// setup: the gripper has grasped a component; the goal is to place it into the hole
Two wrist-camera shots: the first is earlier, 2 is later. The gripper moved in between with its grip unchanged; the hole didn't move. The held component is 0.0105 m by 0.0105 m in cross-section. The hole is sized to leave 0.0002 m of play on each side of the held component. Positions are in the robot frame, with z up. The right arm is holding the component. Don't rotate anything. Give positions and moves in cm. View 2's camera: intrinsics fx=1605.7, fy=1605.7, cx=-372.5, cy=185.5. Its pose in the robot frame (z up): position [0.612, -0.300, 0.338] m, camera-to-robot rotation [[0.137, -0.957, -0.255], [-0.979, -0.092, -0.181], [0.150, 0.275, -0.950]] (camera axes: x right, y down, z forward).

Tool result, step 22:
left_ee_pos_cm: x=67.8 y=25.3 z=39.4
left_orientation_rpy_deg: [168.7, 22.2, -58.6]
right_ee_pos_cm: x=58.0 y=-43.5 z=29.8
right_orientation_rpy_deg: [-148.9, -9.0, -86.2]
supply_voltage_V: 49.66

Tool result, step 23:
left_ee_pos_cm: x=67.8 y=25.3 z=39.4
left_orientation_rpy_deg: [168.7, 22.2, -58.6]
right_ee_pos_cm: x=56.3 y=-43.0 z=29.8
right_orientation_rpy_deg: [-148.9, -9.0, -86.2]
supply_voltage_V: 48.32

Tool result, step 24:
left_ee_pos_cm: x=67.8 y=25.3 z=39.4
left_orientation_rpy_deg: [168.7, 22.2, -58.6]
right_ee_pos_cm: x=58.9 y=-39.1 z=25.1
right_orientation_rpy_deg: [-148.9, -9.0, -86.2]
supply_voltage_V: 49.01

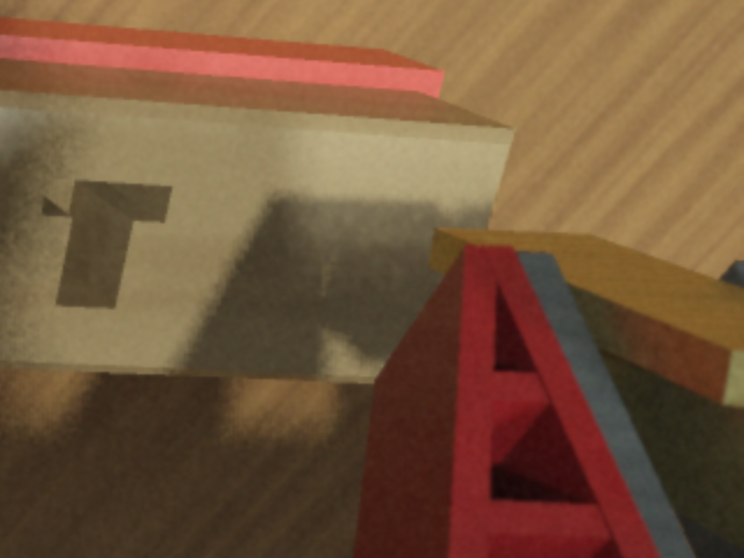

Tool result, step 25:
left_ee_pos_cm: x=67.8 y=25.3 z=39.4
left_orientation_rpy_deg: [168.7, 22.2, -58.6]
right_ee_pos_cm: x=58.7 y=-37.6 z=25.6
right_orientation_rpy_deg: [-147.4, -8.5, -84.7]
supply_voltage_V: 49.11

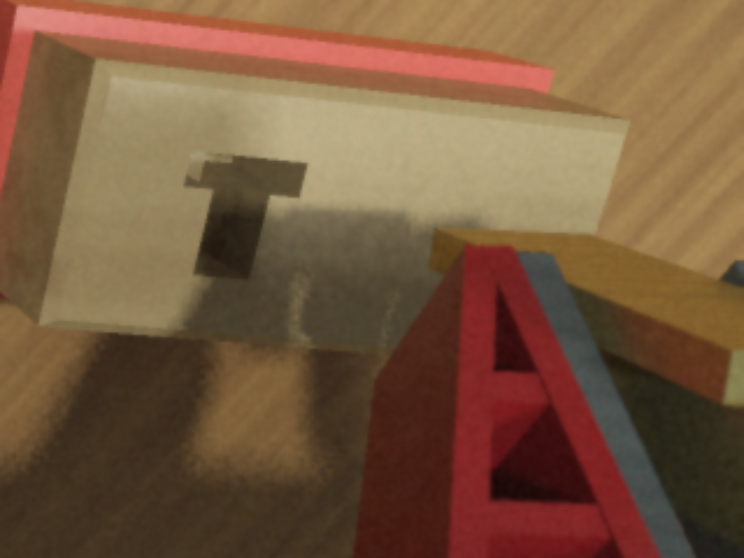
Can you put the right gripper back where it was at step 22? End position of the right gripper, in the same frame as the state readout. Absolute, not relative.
x=58.0 y=-43.5 z=29.8
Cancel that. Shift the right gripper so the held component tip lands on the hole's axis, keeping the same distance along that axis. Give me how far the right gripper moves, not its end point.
x=-0.3 y=0.2 z=0.0
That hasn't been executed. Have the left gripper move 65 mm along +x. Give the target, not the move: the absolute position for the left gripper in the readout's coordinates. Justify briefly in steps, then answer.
Now at x=67.8 y=25.3 z=39.4
Move by x=6.5 y=0.0 z=0.0
x: 67.8 + 6.5 = 74.3
y: 25.3 + 0.0 = 25.3
z: 39.4 + 0.0 = 39.4
So: x=74.3 y=25.3 z=39.4
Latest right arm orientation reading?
[-147.4, -8.5, -84.7]
